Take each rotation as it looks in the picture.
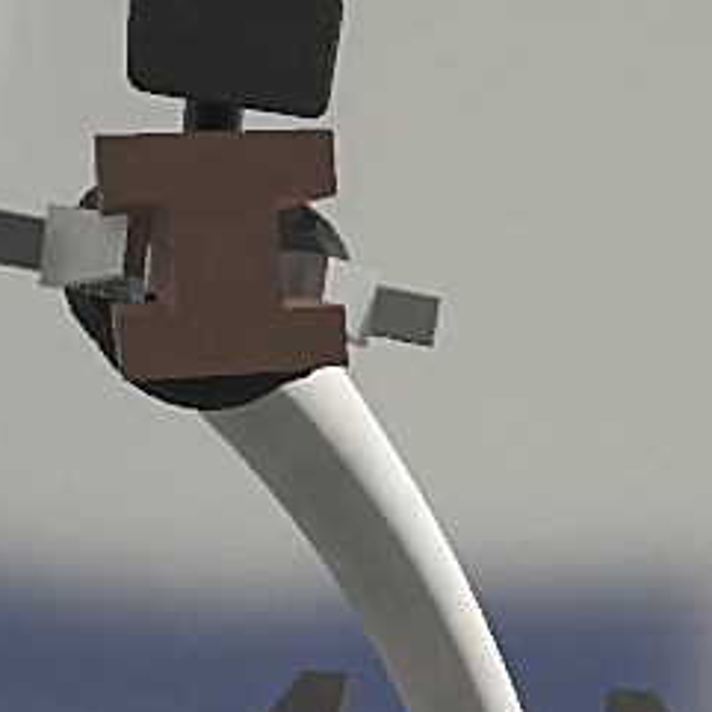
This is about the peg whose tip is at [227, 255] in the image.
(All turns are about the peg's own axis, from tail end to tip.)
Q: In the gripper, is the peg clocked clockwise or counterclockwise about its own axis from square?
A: Counterclockwise
